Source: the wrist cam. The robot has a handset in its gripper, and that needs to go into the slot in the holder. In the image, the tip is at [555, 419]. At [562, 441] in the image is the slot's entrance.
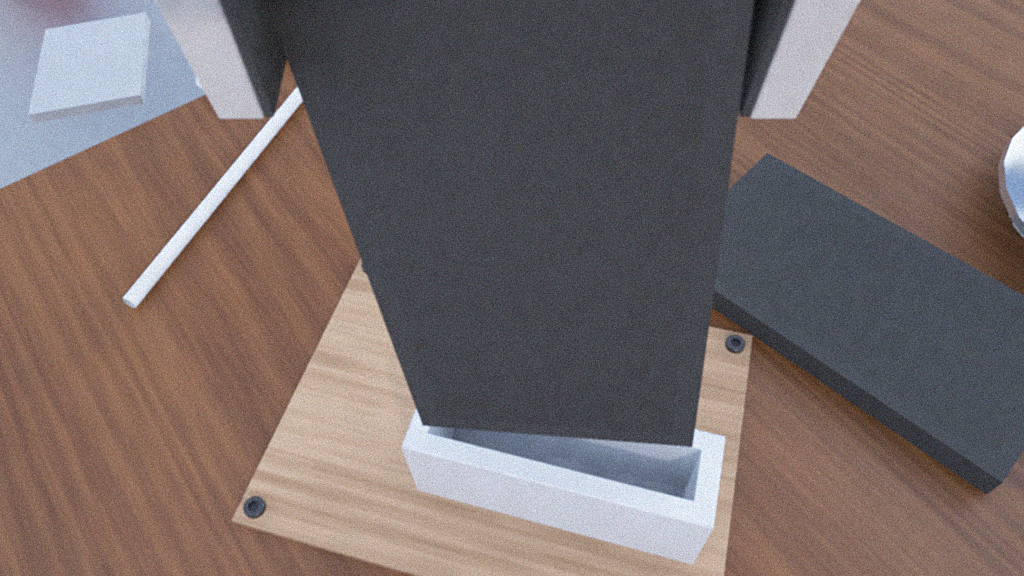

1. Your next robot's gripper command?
Tilt the handset's rear end 5 degrees right and 6 degrees towards the camera, pivoting on its tip. Turn it 8 degrees clockwise, as seen from its rear end. Shift the handset 2.1 mm right. Then guide it straight in.
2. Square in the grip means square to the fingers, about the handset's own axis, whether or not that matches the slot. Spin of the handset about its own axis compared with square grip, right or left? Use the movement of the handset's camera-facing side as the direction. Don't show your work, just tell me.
left
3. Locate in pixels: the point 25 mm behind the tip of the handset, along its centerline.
[548, 362]
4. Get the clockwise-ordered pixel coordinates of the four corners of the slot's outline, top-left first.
[444, 387], [702, 449], [694, 501], [426, 433]
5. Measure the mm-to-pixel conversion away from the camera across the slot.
3.4
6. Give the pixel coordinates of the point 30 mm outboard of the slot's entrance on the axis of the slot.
[564, 391]
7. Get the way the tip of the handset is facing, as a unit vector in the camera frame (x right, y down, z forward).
[0.11, 0.66, 0.74]
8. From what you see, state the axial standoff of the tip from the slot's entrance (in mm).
14.7
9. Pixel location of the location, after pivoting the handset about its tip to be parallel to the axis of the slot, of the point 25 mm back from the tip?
[556, 372]
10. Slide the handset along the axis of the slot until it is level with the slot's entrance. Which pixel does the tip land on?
[554, 442]
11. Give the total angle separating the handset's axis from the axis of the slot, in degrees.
8
